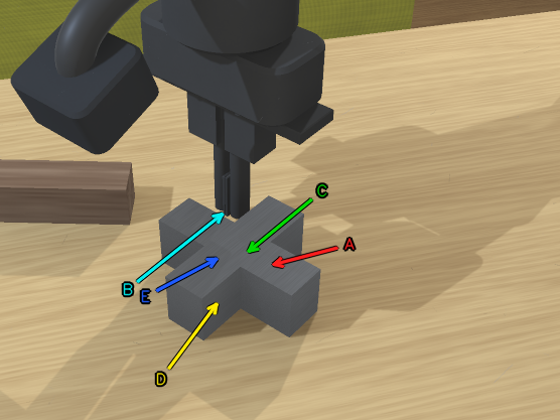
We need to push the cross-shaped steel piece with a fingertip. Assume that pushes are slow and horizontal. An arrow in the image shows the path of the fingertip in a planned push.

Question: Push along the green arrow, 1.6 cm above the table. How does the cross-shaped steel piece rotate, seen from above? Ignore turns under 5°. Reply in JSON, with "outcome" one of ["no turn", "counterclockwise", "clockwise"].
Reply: {"outcome": "no turn"}
